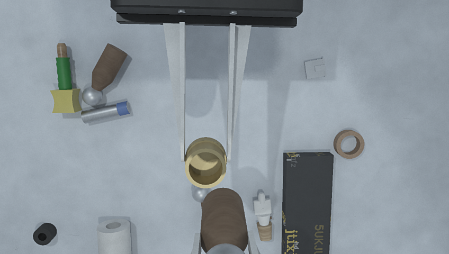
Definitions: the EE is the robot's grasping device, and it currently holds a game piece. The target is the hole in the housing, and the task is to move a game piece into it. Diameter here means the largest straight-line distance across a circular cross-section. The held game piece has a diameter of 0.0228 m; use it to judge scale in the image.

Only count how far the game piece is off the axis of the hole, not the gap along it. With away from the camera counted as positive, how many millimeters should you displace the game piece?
-8 mm
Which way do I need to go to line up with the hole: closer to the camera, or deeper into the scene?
Closer to the camera.
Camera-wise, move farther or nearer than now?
Nearer
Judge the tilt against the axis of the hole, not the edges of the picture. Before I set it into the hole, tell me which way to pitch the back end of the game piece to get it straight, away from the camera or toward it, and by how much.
Toward the camera by 3°
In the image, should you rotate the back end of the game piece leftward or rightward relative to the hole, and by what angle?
Rightward, 2°
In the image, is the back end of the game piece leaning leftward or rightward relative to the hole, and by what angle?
Leftward, 2°
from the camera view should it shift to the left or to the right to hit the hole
to the left
